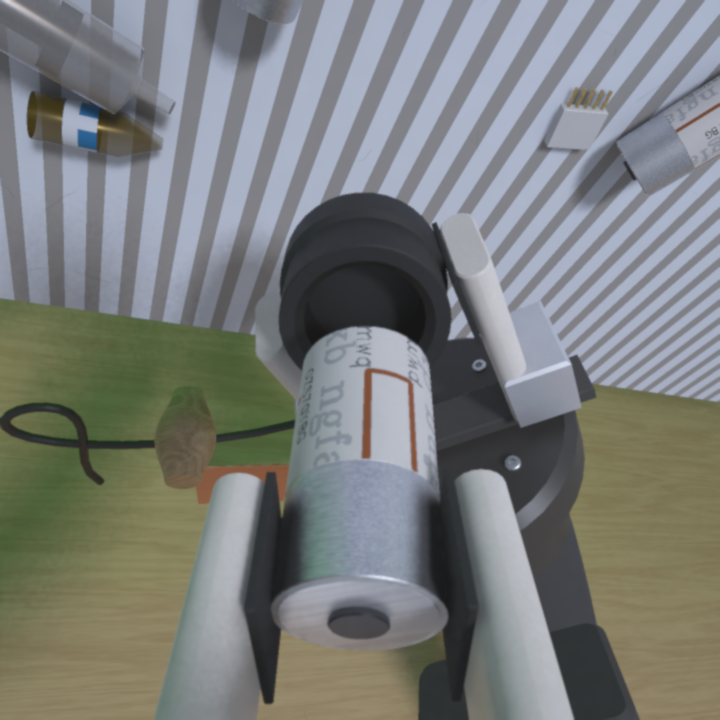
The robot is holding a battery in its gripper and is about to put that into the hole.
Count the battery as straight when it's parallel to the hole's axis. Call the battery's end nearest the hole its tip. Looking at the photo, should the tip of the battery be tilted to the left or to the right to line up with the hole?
To the left.
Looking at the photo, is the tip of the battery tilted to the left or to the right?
To the right.
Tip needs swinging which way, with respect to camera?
Away from the camera.
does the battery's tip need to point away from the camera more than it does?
yes
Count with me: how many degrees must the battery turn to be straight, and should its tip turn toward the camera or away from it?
10 degrees, away from the camera.
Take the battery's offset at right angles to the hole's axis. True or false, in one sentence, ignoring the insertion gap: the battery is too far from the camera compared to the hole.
True, it is too far from the camera.
